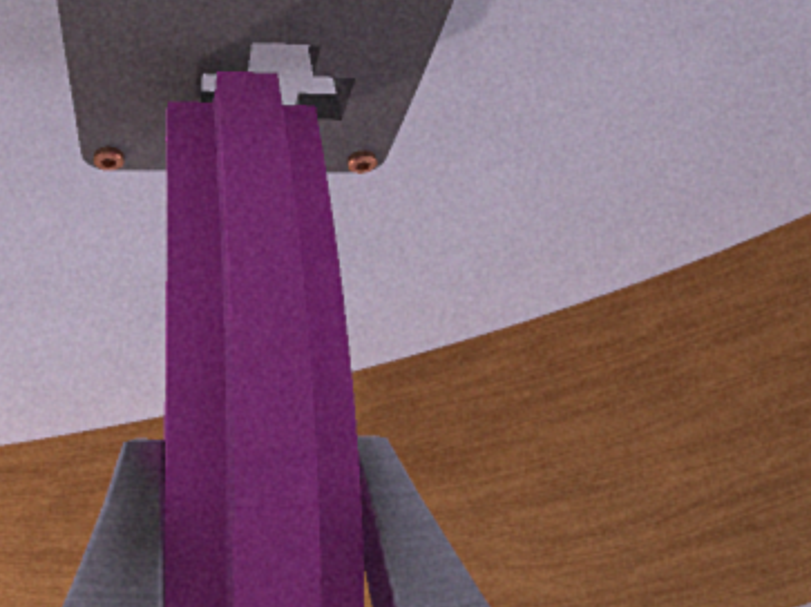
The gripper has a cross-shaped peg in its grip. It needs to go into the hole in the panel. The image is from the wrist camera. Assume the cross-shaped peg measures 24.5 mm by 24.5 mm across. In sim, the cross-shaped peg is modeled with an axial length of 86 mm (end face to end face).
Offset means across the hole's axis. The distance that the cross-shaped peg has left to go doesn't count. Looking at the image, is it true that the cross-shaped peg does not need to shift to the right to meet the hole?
No
